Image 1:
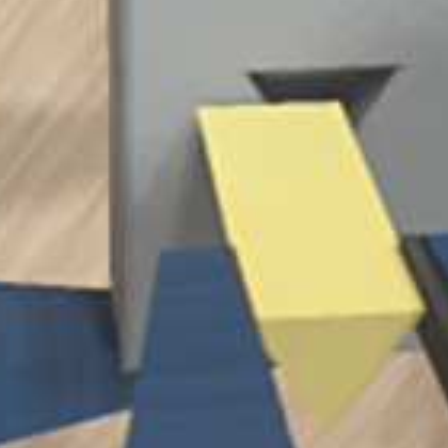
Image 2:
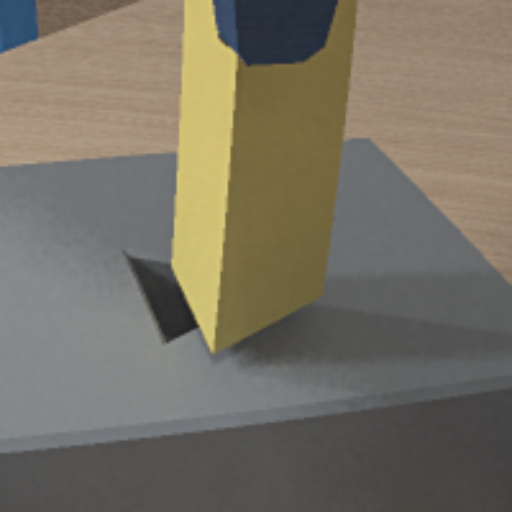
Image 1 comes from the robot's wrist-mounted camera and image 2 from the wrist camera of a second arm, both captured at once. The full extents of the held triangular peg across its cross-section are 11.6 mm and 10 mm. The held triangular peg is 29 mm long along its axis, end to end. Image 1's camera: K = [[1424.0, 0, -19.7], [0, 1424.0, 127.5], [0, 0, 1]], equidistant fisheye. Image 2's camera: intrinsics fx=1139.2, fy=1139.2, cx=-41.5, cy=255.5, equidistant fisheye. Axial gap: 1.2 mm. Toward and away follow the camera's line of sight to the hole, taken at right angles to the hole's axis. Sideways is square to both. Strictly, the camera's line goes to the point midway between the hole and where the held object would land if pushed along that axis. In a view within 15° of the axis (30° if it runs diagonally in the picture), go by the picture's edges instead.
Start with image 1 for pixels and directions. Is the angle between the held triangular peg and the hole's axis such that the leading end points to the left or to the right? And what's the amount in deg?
2.0° right
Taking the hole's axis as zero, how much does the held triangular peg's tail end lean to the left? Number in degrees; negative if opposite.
2.0
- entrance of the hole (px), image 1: [322, 113]
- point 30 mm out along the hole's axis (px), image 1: [420, 320]
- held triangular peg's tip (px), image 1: [267, 141]
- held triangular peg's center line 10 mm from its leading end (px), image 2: [247, 178]
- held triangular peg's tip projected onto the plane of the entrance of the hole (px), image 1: [264, 134]
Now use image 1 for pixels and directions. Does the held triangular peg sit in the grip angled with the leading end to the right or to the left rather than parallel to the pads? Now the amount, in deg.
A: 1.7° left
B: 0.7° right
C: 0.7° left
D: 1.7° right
D
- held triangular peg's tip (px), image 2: [236, 304]
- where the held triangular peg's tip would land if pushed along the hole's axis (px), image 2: [235, 318]
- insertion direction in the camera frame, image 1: [-0.01, -0.45, 0.89]
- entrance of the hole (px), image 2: [194, 287]
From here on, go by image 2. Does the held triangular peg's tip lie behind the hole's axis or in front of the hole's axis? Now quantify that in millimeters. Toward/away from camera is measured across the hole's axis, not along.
4 mm in front
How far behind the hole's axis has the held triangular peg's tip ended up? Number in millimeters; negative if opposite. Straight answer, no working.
-4
